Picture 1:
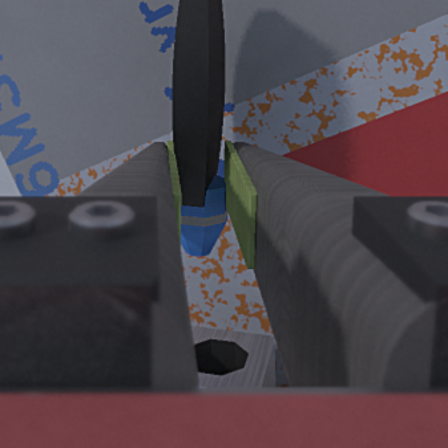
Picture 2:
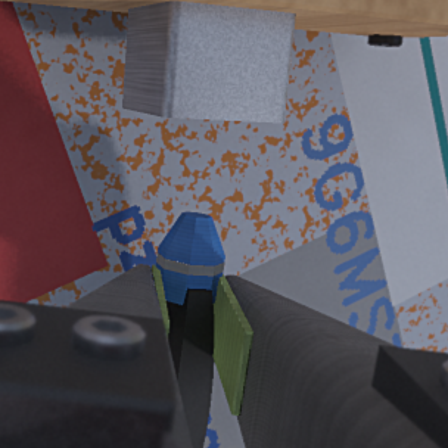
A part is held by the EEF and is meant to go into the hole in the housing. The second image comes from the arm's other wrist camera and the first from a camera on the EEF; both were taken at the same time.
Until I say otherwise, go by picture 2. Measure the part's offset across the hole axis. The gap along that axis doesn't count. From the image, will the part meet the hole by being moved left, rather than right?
Yes
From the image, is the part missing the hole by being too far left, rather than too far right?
No
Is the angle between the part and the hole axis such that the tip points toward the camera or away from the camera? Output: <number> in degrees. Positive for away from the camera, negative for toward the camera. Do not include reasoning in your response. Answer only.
1.7
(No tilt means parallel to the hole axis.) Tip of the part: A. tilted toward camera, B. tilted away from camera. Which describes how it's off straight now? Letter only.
B
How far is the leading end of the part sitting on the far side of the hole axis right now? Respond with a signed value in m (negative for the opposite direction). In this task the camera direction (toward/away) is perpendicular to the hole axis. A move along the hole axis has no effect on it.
0.0091
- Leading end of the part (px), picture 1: [198, 251]
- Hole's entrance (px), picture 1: [216, 356]
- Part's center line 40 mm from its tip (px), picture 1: [200, 53]
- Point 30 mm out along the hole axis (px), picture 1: [209, 205]
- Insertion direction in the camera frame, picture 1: [0.06, 0.99, 0.15]
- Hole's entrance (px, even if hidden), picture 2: [199, 115]
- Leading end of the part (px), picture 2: [196, 214]
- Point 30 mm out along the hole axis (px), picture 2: [183, 298]
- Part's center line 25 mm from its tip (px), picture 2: [177, 351]
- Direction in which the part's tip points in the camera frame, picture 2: [0.12, -0.98, -0.17]
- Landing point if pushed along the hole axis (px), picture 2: [205, 112]
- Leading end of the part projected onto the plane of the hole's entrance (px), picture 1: [201, 332]
